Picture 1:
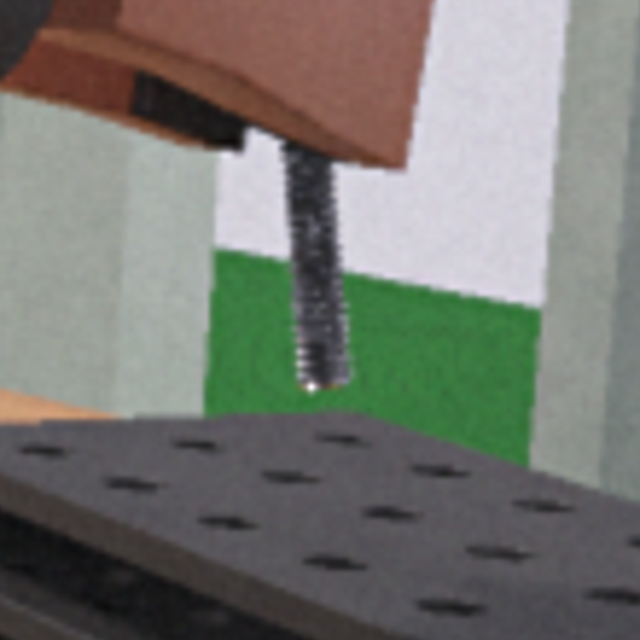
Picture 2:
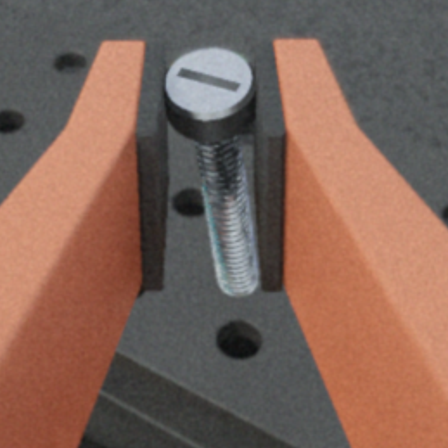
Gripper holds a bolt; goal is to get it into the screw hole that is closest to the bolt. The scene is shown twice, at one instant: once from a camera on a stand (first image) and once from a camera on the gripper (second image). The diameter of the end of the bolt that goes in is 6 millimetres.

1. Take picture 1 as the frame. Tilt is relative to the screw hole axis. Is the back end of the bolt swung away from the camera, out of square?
No
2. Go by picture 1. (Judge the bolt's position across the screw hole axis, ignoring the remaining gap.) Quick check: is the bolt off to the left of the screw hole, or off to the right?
It's off to the left.
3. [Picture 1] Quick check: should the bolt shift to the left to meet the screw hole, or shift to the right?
It should shift to the right.
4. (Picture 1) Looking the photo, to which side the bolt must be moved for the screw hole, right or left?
Right
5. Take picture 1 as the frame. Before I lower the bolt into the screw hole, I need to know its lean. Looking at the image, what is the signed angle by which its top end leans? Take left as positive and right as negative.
8.5°
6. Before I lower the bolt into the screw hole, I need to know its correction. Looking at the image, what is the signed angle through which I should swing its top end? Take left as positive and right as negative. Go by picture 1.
-8.5°
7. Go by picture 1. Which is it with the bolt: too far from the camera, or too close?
Too close to the camera, 3.9 mm.
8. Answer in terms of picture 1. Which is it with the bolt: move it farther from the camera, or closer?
Move it farther from the camera, 3.9 mm.
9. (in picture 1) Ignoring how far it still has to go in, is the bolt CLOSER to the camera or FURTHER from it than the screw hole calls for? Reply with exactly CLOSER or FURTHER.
CLOSER
